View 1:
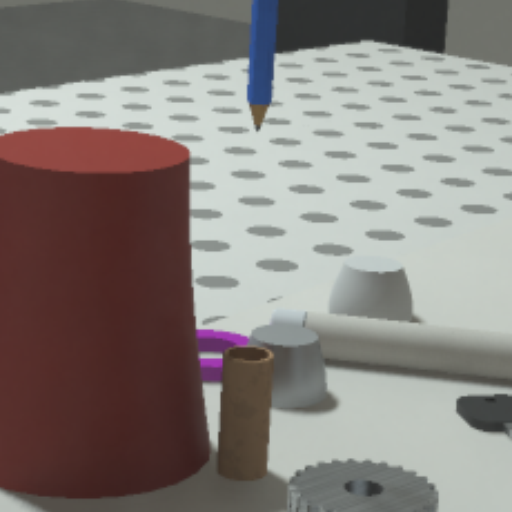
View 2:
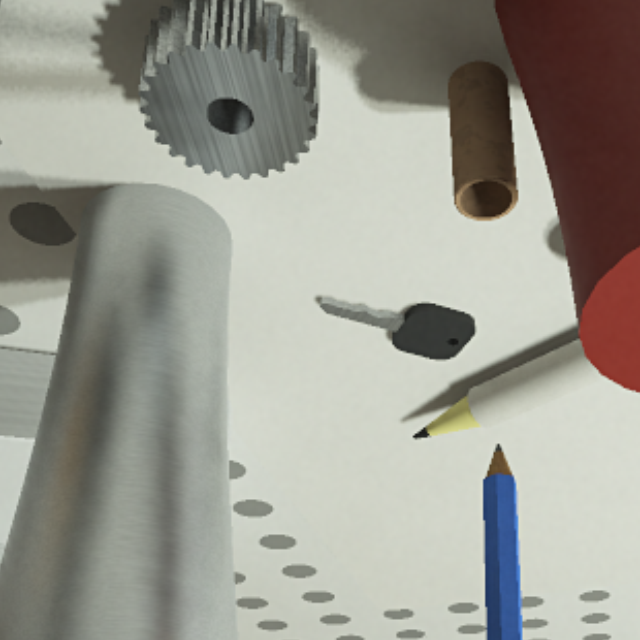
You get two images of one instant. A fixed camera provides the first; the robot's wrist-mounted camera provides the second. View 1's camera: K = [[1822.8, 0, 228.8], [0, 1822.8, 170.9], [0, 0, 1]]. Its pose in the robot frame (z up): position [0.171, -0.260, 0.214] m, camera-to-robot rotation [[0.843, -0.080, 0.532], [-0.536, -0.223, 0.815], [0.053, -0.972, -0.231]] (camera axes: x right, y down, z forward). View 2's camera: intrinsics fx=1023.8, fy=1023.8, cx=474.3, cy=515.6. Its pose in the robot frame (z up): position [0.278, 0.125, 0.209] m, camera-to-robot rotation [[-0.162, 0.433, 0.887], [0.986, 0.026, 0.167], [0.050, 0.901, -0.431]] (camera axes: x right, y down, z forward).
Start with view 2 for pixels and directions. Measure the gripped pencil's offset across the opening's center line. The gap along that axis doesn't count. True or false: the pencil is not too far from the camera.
True

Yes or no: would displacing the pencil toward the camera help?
No

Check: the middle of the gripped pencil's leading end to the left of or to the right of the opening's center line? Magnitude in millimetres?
left, 1.1 mm

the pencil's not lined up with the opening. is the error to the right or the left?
to the left

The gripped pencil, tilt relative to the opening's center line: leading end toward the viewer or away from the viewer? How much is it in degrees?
away, 2 deg

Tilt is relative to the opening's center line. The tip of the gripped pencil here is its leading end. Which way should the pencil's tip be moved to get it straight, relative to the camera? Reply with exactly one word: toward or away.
toward

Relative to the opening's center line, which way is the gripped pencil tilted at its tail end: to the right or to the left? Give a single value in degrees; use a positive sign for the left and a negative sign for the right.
2
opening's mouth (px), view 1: (248, 353)
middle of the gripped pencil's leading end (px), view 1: (257, 131)
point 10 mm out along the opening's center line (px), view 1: (250, 321)
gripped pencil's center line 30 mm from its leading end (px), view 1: (263, 28)
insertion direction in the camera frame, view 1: [-0.05, 0.97, 0.23]
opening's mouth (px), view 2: (486, 200)
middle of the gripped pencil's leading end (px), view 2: (498, 444)
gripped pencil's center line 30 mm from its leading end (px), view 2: (502, 578)
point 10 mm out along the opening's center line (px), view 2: (488, 233)
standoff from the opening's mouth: 68.0 mm
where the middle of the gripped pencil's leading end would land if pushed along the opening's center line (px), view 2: (481, 191)
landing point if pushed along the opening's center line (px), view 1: (244, 356)

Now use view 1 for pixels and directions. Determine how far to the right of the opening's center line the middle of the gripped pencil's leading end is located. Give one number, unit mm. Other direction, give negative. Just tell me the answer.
-1.2

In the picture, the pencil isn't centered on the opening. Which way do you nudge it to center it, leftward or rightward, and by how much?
Rightward, 1.2 mm
